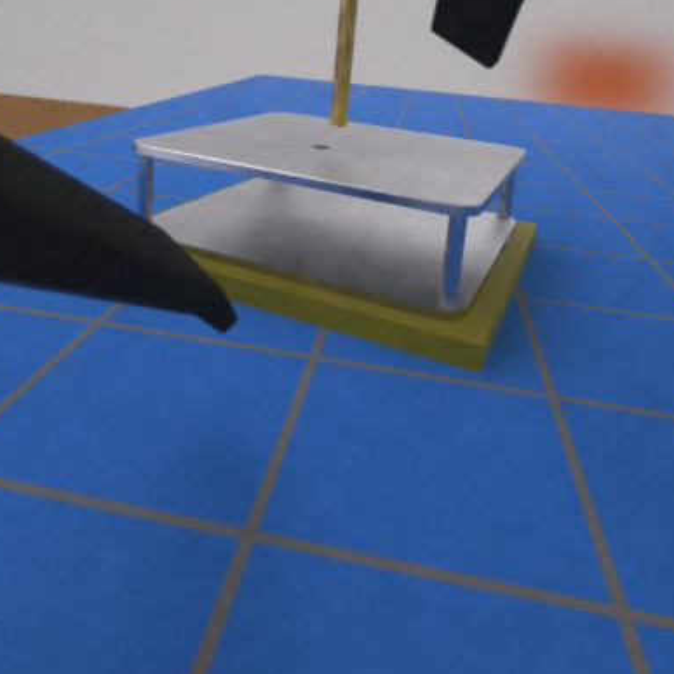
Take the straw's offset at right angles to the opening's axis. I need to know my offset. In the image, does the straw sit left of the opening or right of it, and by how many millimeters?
Right of it, 5.6 mm
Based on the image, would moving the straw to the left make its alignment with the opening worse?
No
